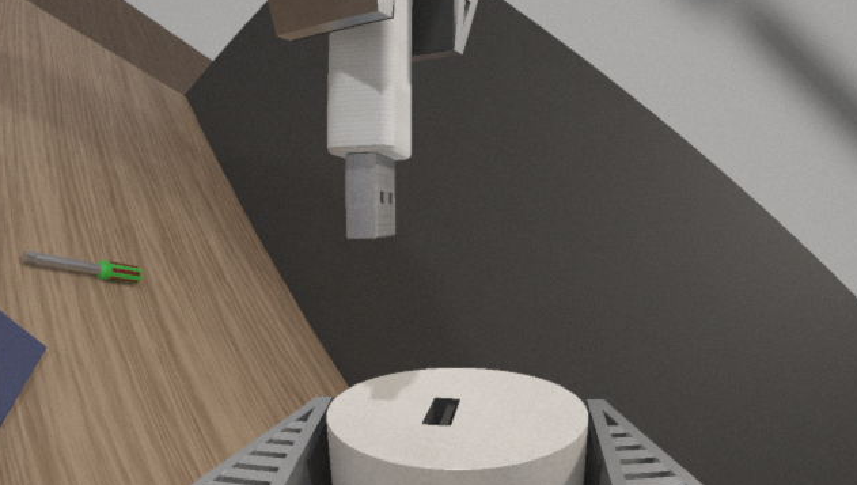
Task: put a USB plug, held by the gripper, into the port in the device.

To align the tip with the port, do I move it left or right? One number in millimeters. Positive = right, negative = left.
11

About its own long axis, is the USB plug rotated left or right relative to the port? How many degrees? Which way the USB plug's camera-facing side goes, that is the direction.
Right, 1 degree

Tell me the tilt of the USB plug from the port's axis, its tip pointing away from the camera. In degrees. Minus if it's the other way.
-4

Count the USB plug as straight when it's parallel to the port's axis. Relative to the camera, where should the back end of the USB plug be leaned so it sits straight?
Toward the camera

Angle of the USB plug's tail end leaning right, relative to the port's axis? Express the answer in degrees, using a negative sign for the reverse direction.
-1

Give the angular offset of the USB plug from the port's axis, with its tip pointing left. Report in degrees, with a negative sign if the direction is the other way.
-1

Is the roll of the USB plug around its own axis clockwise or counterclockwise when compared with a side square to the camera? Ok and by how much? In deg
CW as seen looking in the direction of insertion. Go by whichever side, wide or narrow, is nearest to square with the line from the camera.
Clockwise, 15 degrees

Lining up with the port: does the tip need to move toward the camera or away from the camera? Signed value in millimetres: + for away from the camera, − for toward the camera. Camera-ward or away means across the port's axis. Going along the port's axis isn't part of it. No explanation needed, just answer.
7

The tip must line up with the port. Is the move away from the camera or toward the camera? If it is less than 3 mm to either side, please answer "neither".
Away

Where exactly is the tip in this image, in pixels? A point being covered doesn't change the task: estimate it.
(372, 237)

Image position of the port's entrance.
(442, 411)

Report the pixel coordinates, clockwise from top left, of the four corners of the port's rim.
(434, 397), (460, 398), (450, 426), (421, 424)

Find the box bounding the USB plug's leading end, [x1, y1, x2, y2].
[345, 235, 395, 238]

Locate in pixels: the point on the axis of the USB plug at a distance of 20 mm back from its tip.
(371, 102)

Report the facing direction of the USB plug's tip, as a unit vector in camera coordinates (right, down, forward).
[0.01, 1.00, 0.05]

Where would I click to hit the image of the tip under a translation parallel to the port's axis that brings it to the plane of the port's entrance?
(378, 427)

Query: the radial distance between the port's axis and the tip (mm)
12 mm
